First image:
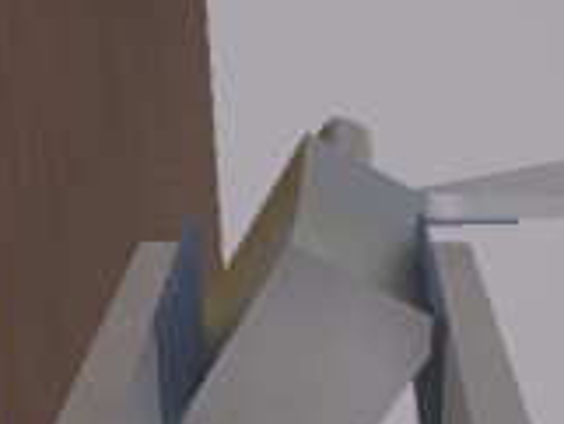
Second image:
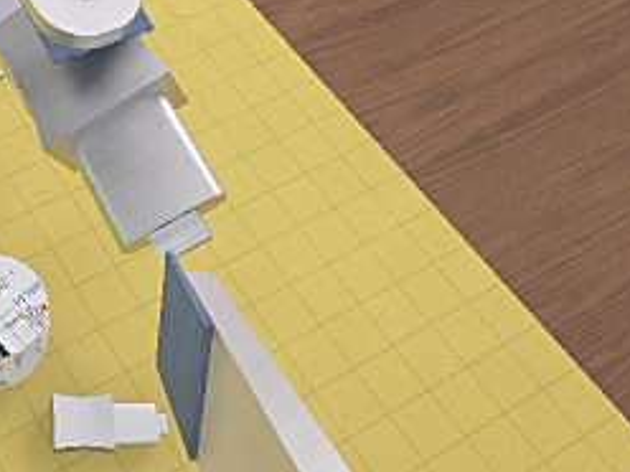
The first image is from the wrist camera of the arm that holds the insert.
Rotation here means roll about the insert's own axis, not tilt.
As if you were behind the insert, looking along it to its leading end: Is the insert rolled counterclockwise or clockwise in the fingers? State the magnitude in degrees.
clockwise, 30°

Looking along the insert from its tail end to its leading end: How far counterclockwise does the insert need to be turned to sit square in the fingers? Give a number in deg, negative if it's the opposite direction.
+30
